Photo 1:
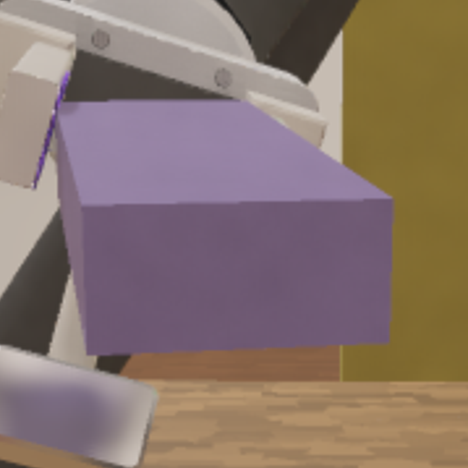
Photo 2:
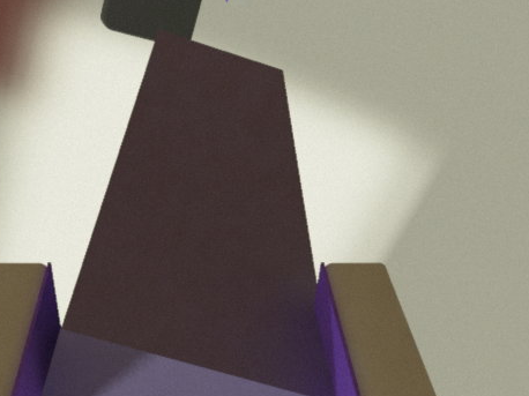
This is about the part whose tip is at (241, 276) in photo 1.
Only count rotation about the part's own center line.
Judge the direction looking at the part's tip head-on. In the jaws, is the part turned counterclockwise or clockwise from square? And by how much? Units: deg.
Counterclockwise, 17°
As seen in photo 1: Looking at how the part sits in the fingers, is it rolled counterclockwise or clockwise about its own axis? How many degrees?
Counterclockwise, 17°
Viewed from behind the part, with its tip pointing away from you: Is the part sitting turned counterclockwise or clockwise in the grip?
Clockwise
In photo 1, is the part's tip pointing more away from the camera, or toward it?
Toward
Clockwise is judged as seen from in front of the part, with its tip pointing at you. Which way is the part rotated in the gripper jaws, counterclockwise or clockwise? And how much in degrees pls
Counterclockwise, 17°
